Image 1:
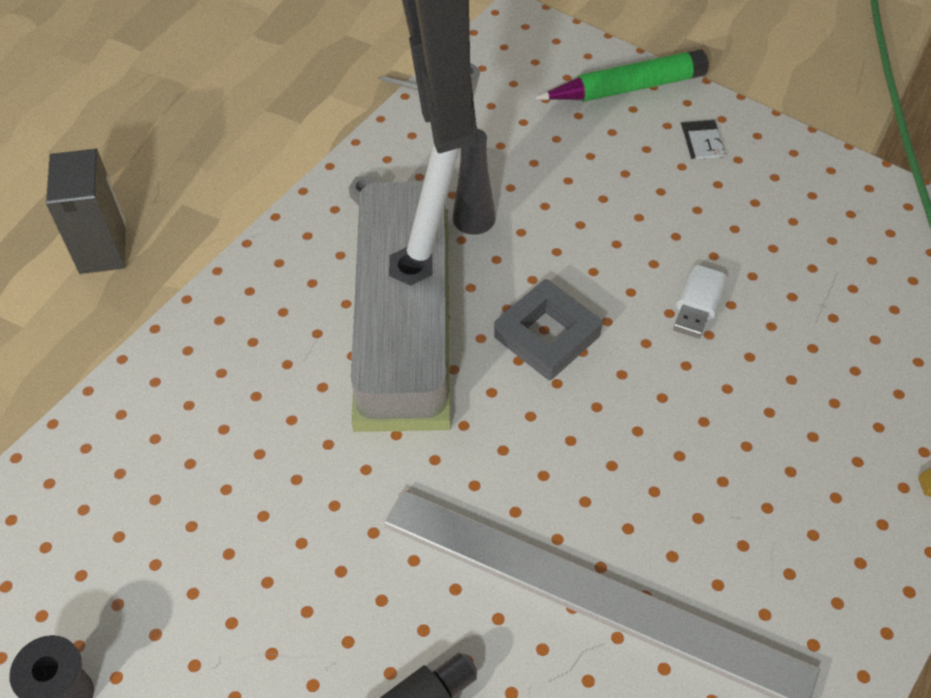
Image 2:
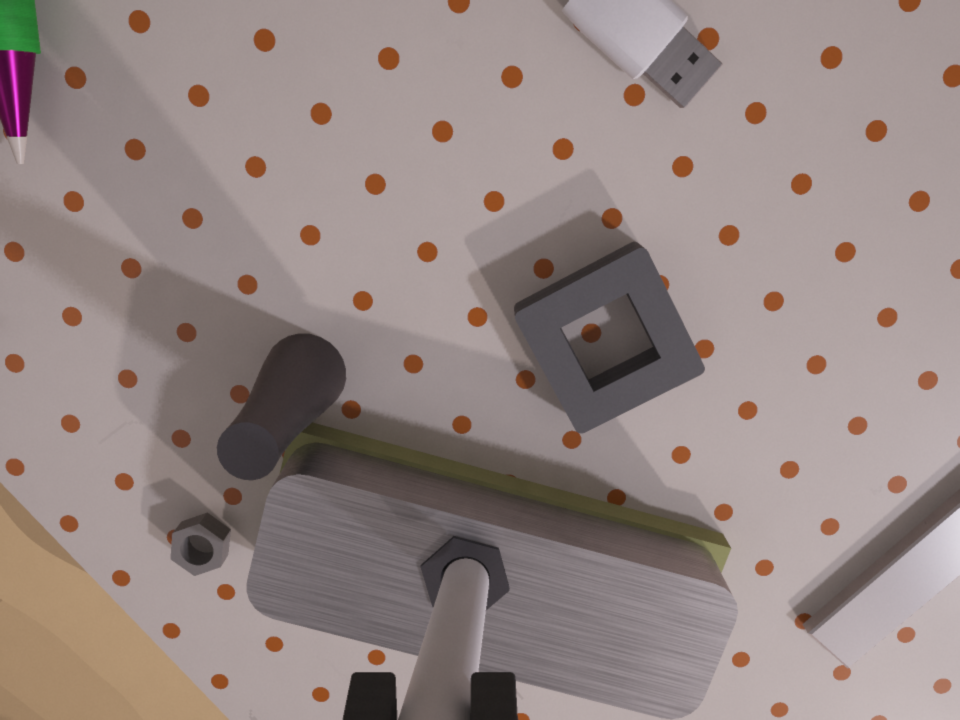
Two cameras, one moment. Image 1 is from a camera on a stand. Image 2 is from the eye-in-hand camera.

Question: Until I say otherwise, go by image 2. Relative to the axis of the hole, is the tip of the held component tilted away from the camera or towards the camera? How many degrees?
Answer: away, 14°

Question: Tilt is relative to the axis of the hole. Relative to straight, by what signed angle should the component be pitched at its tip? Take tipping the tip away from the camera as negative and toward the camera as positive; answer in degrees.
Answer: +14°

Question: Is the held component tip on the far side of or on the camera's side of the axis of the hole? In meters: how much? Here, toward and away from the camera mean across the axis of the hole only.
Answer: camera's side, 0.004 m

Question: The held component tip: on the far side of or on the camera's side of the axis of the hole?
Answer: camera's side

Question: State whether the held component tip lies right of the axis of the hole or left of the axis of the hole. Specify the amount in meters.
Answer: 0.000 m

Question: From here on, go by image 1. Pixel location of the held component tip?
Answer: x=418, y=251

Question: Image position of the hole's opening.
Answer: x=410, y=264

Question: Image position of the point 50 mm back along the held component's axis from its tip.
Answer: x=443, y=159

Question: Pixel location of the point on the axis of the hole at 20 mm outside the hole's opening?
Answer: x=408, y=233

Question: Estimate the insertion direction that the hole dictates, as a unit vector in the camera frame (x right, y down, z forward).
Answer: [0.01, 0.56, 0.83]

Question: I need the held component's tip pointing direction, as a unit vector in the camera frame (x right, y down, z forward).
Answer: [-0.22, 0.63, 0.75]

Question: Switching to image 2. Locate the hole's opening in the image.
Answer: x=465, y=578

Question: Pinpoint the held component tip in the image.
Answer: x=465, y=581

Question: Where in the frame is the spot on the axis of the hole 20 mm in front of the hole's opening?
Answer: x=462, y=629

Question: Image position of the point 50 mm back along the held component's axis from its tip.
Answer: x=446, y=670

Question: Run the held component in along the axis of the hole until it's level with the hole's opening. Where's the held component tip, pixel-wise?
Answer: x=466, y=564

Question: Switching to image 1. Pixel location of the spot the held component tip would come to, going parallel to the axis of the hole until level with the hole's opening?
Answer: x=419, y=263

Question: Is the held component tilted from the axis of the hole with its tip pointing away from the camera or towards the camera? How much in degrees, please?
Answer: towards, 5°

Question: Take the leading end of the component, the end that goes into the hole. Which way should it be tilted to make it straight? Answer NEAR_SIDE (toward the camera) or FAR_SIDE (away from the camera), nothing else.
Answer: FAR_SIDE
